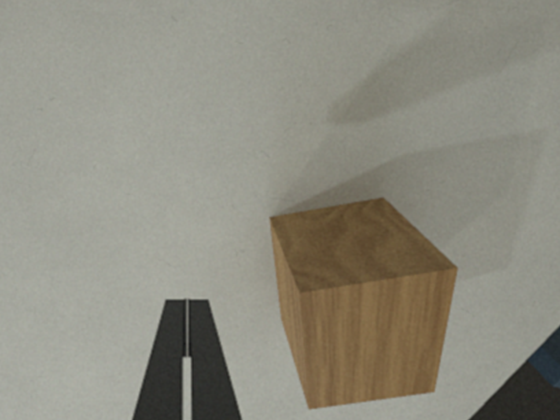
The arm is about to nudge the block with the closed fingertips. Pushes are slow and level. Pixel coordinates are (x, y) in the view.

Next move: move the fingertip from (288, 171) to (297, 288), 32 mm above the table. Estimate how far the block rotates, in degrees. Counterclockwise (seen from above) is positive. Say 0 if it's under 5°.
18
